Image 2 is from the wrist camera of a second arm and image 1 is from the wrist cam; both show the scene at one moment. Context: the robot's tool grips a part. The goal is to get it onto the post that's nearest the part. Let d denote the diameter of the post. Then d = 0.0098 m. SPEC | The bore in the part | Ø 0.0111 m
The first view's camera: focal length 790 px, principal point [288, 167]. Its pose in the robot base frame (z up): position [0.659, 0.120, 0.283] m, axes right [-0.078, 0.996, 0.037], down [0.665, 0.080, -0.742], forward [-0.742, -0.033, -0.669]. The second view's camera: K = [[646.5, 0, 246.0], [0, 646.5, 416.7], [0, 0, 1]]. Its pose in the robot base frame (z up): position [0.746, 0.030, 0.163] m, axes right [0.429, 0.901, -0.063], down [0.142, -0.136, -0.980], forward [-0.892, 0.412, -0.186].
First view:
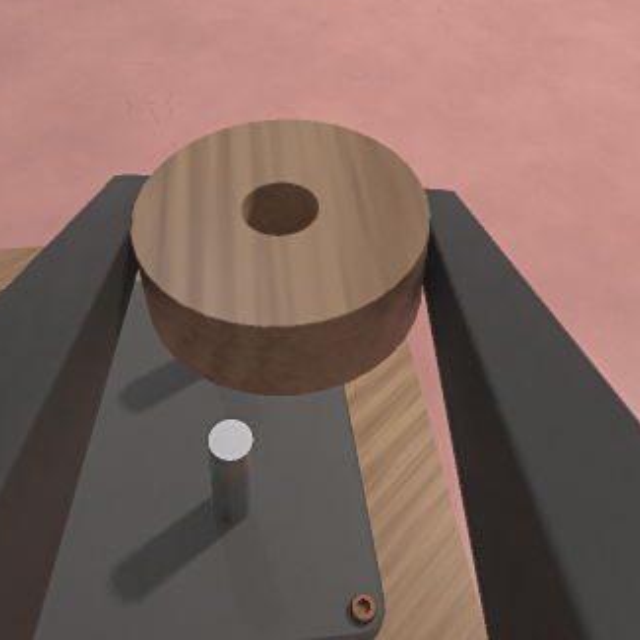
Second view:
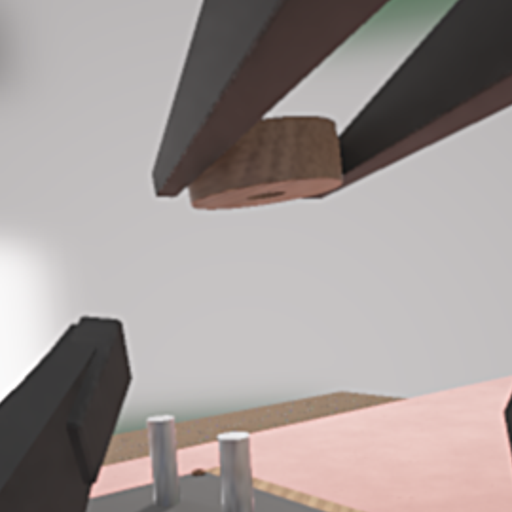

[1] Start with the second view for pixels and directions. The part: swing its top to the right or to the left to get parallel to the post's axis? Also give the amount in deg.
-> Right, 5°
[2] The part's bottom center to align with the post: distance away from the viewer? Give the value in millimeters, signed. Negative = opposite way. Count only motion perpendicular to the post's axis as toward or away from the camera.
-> 4.5
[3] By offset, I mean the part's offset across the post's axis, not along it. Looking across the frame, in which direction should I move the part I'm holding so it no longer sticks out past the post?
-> To the left.
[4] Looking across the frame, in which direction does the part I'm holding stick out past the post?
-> To the right.
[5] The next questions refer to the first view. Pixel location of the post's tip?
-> [230, 439]
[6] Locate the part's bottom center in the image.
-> [284, 278]
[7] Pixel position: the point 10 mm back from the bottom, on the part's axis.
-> [281, 232]
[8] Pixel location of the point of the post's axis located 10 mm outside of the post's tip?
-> [230, 415]
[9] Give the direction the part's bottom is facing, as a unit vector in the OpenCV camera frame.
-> [0.04, 0.76, 0.65]
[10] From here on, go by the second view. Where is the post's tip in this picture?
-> [233, 435]
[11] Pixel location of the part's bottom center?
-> [266, 195]
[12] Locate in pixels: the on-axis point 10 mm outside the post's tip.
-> [231, 403]
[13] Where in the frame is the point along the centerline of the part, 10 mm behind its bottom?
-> [261, 157]
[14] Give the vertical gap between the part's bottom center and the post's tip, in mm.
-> 68.1 mm
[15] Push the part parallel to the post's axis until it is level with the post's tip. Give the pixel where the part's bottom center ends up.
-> [279, 436]
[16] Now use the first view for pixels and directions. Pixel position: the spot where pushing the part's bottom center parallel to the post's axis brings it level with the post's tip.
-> [273, 487]
